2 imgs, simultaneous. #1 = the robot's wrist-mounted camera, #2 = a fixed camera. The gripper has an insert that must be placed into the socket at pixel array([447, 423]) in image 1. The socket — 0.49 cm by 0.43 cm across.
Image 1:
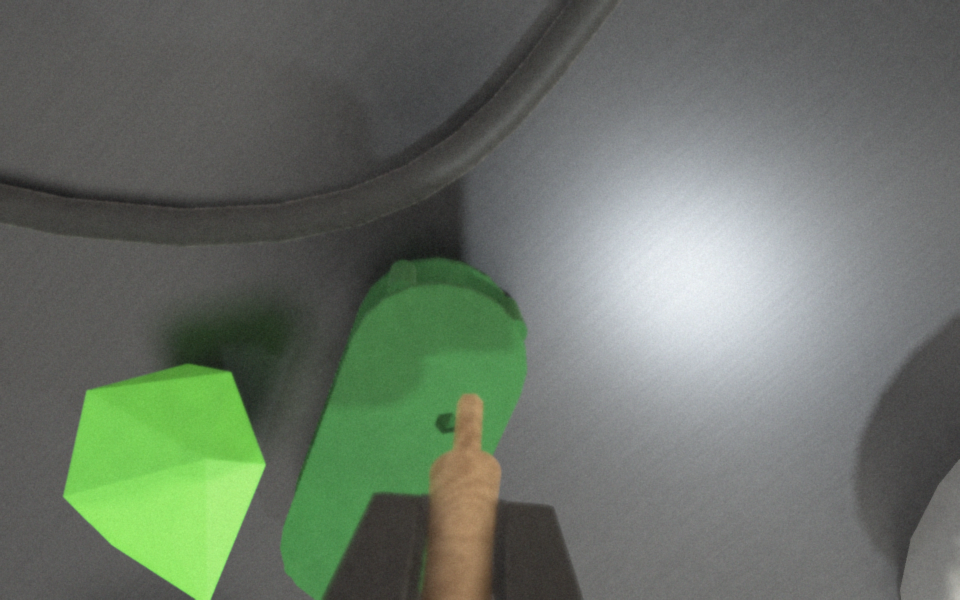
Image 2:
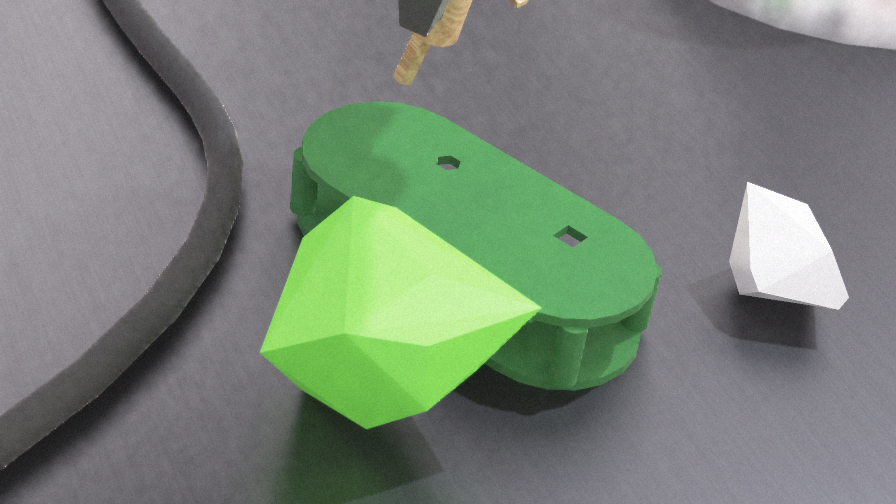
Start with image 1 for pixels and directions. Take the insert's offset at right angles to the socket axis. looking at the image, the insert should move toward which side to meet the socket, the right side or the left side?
the left side
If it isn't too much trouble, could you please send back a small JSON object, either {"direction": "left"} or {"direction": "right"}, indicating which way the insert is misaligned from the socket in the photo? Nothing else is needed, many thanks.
{"direction": "right"}
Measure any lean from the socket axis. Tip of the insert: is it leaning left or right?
Right.
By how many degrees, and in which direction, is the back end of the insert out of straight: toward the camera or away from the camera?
17°, away from the camera
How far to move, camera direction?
11 mm away from the camera.
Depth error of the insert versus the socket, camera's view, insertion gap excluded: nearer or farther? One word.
nearer
